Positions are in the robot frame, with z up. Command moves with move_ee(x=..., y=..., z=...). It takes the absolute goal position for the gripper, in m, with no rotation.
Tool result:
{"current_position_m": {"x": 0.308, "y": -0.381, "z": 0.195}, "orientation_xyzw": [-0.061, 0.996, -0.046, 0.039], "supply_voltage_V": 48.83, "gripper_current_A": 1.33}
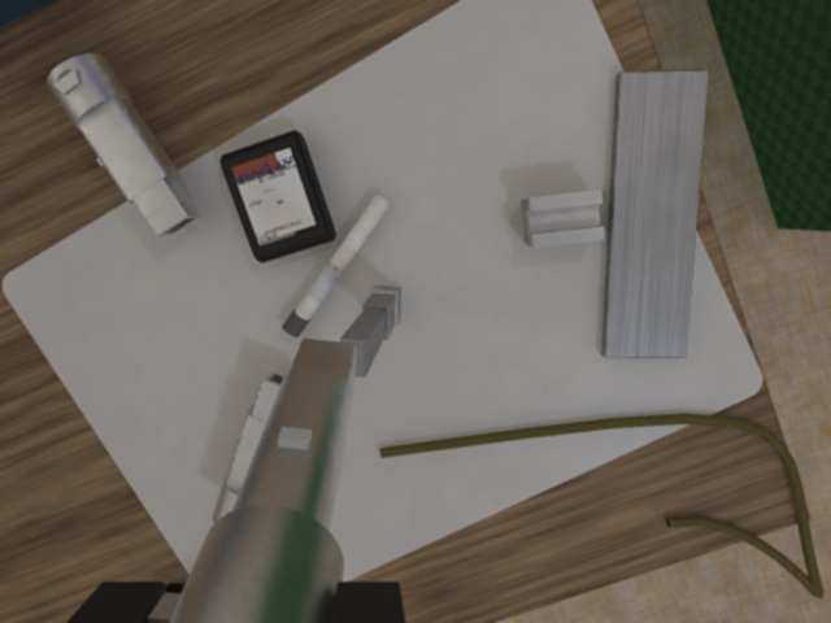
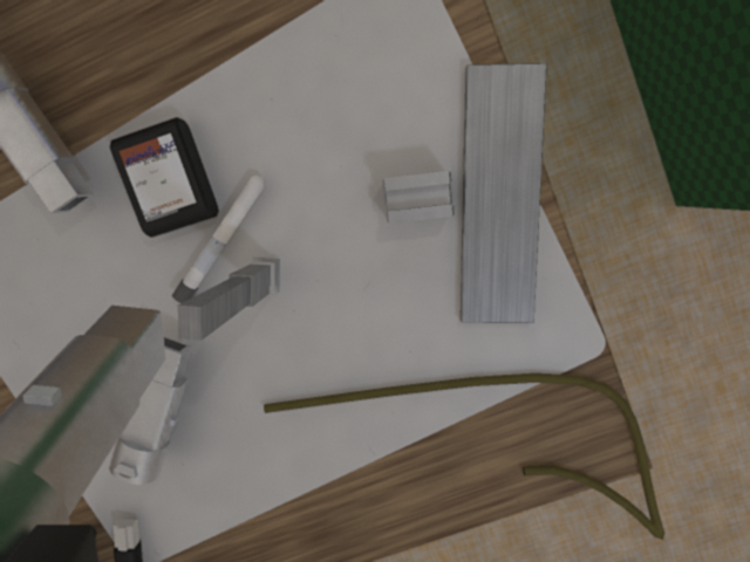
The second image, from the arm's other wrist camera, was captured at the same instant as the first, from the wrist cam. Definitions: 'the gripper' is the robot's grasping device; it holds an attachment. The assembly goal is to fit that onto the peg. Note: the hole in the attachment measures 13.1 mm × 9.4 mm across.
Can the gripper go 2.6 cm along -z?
move_ee(x=0.308, y=-0.381, z=0.169)
